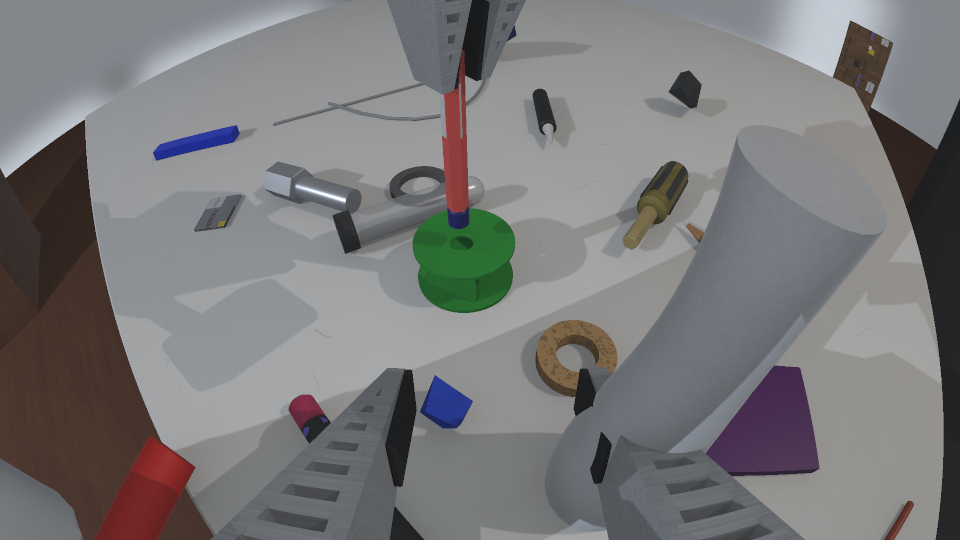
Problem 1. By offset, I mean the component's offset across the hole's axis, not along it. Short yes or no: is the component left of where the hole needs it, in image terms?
Yes
